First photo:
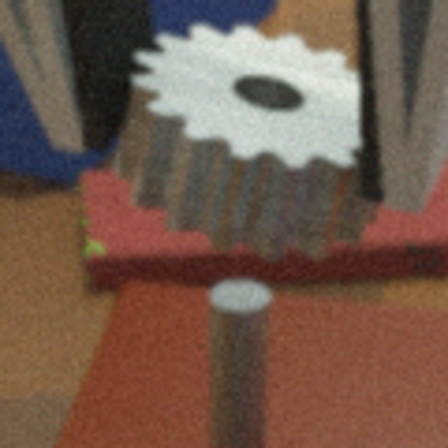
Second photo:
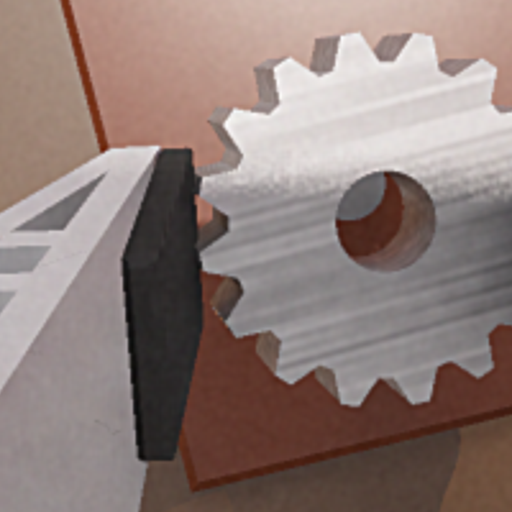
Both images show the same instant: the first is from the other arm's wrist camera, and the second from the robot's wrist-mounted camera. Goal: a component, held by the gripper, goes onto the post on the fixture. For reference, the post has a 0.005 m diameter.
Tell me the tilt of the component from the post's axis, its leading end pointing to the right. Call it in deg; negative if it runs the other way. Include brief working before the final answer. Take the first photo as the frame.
Leading end at [246, 184]
10 mm back along its center line: [273, 73]
If it were straight, that would be at [249, 66]
The difference has a component of 24.3 px to the right
At about 13.13 px/mm, that's 24.3 / 13.13 = 1.9 mm
Its tail end leans asin(1.9 / 10) = 11° that way, so its leading end points to the left
Final answer: -11
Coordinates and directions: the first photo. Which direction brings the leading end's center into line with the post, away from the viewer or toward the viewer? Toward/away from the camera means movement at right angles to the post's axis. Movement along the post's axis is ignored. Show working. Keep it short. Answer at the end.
Leading end at [246, 184], post at [240, 295]
Gap along the axis ≈ 10.8 mm
Pushed straight on, it lands at [244, 302]
Its miss has a component of 7.0 px toward the viewer
Scale that way ≈ 5.94 px/mm
Offset = 7.0 / 5.94 = 1.2 mm
Final answer: Away
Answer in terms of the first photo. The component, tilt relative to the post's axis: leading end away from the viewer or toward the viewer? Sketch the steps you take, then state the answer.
If it were straight, the component would be seen about 64° from end-on
It's seen about 60° from end-on
Its tail end leans 64 - 60 = 4° toward the viewer, so its leading end points away from the viewer
Final answer: Away
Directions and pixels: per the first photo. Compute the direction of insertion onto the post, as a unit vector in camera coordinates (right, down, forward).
[-0.01, 0.84, 0.55]
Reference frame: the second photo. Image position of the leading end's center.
[357, 209]
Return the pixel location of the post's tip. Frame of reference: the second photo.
[347, 183]
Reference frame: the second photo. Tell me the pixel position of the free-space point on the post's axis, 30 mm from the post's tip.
[339, 219]
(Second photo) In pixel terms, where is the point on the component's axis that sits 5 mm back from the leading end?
[374, 216]
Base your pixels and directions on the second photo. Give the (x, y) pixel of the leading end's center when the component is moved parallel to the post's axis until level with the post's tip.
[358, 197]
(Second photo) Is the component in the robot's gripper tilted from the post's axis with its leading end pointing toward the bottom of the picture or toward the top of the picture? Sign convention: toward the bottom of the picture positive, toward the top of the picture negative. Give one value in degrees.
0
